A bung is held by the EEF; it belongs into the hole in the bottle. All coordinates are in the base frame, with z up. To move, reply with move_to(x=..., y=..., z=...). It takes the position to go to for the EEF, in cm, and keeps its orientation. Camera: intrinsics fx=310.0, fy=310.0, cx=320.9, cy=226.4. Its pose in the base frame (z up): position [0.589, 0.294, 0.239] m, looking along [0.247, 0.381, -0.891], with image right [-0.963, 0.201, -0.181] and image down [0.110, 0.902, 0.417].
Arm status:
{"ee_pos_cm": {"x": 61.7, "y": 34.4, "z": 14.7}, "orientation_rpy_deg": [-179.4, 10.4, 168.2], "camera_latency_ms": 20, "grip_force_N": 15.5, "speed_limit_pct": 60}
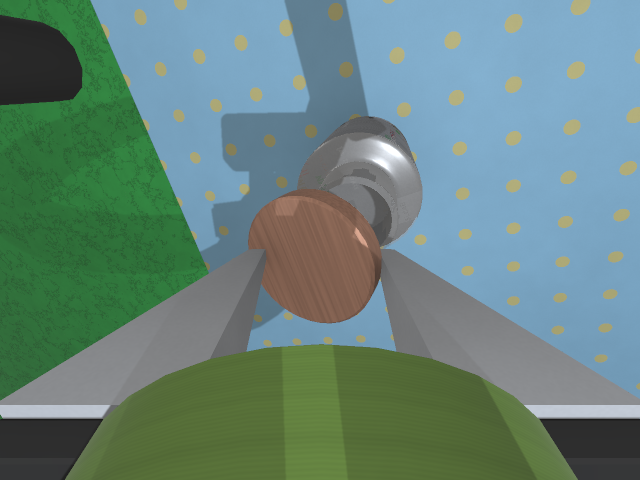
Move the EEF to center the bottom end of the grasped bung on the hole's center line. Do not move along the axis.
move_to(x=61.2, y=34.5, z=14.7)
